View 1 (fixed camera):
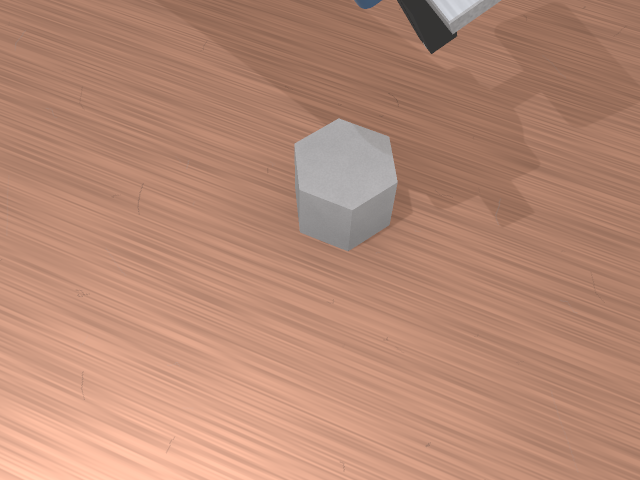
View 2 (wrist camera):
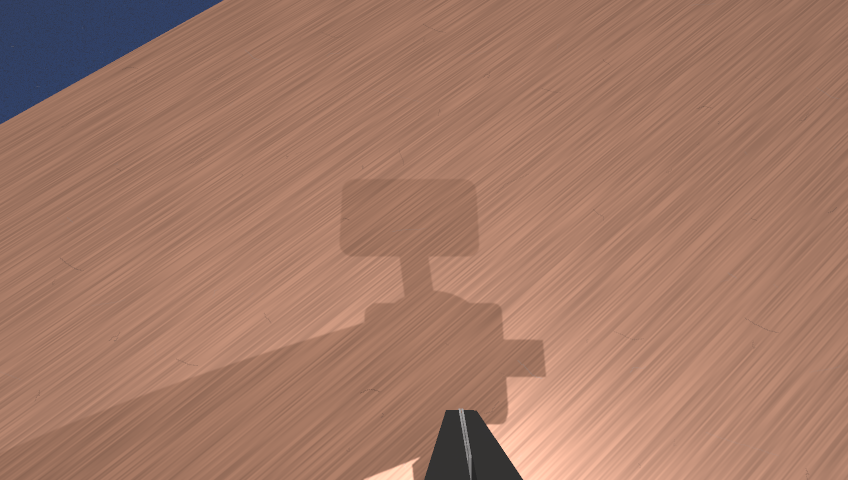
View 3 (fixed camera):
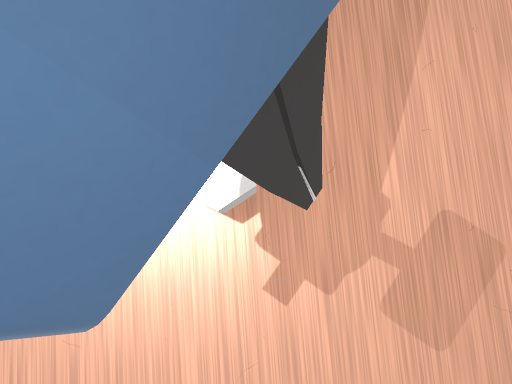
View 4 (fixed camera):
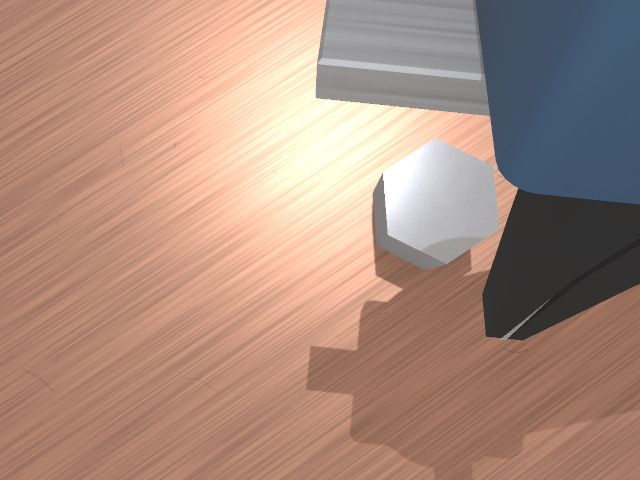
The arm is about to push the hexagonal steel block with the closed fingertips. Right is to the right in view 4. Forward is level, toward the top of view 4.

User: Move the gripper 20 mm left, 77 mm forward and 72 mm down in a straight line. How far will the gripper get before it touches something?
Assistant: About 71 mm
